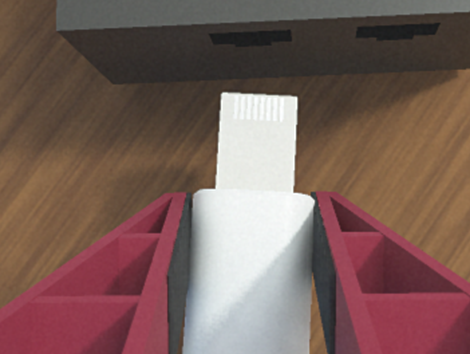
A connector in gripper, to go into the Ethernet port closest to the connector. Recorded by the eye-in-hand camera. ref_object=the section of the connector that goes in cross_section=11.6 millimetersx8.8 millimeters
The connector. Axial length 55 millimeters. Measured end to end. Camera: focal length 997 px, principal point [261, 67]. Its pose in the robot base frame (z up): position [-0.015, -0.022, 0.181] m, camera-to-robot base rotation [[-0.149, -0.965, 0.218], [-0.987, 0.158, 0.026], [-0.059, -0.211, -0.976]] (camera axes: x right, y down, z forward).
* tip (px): [259, 98]
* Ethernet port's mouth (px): [251, 37]
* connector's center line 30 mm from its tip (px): [248, 295]
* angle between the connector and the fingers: 68.6 deg
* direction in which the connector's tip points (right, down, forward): [0.05, -0.97, 0.24]
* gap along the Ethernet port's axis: 8 mm
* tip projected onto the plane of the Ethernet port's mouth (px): [257, 46]
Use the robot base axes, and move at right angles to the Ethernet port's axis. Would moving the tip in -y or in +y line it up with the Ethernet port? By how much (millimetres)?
+y, 1 mm
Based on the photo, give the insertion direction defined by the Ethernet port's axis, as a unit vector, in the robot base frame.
[0.99, -0.12, 0.00]
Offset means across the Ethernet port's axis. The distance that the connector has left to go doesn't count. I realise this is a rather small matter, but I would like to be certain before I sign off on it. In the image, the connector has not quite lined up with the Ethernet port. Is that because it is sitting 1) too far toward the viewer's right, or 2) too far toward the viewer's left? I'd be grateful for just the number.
1
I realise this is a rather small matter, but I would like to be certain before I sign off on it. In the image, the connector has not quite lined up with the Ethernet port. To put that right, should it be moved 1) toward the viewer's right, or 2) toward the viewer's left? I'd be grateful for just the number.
2
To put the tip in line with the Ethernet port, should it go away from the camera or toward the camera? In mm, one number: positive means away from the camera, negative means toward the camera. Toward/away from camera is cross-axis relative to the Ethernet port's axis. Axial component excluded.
-6
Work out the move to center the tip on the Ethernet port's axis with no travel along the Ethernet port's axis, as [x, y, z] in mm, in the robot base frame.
[0.1, 0.6, 5.9]
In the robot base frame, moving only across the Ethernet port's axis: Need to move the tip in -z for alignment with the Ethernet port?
no
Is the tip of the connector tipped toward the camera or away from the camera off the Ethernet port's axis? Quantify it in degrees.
away, 1.5 deg
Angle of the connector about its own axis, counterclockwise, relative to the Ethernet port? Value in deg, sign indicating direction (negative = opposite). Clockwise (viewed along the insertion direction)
-3.9
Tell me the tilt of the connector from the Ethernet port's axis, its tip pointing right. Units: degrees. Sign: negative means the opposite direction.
4.8
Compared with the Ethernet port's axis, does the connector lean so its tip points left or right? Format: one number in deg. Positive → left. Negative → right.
-4.8
